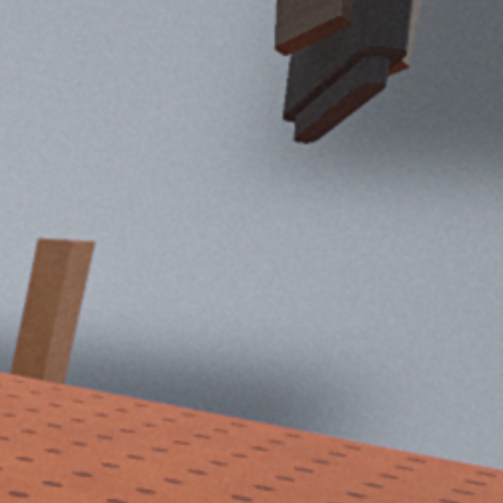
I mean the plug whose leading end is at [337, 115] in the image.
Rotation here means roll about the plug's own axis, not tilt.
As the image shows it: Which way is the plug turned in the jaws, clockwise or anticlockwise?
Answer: anticlockwise

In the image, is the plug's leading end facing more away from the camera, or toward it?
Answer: toward

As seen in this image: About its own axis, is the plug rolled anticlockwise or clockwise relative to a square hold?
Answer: anticlockwise

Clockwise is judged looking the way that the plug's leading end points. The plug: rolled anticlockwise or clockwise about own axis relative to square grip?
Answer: clockwise
